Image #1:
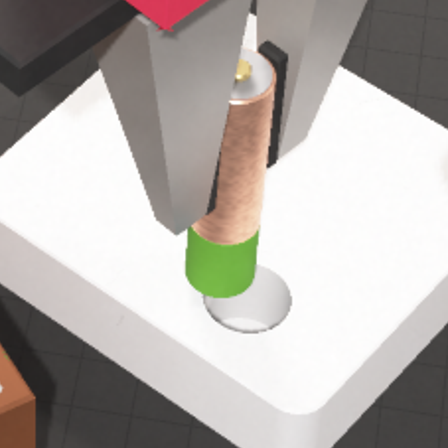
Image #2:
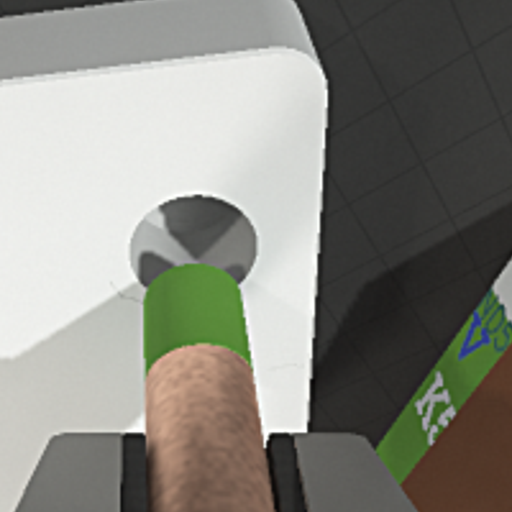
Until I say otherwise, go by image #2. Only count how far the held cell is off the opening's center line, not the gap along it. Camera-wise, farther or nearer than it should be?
Farther
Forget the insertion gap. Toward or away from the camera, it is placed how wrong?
Too far away from the camera
